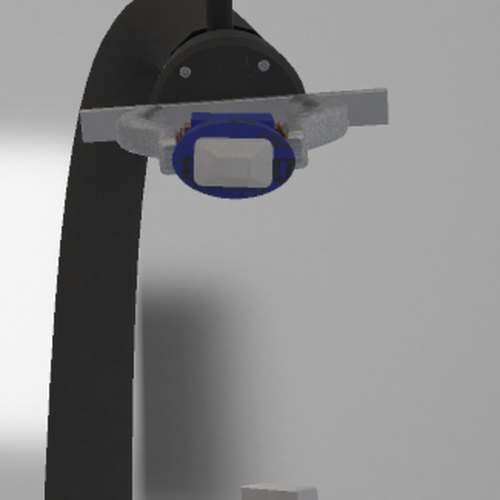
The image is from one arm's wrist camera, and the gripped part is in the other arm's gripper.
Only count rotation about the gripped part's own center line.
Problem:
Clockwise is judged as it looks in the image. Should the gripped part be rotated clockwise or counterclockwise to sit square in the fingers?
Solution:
Counterclockwise
